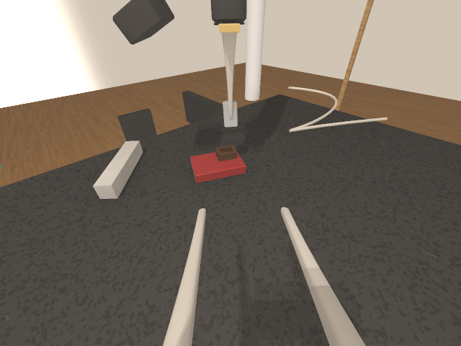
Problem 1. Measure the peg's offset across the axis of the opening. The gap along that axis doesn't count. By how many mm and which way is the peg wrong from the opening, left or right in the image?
8.1 mm right
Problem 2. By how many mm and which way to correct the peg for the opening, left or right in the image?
8.1 mm left
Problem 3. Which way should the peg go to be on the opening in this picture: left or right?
left
